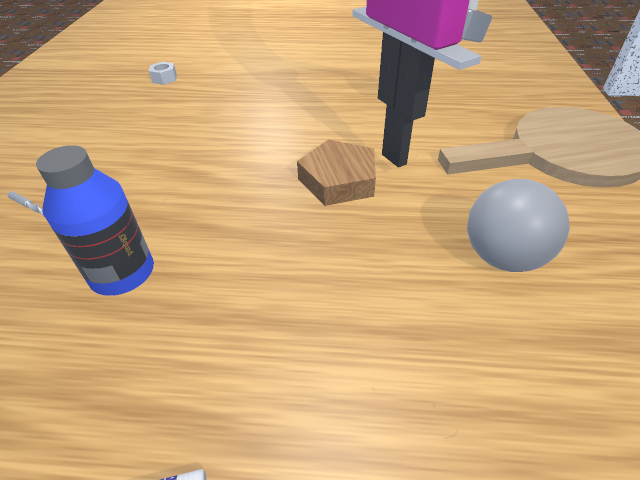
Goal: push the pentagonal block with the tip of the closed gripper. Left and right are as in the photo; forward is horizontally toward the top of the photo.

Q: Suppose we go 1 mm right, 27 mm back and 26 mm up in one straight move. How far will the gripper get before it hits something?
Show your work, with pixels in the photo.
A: Path of the gripper's tip: [394, 160] to [401, 153]
Height above the table: 17 mm to 42 mm
Nothing is in the way.
Answer: All the way
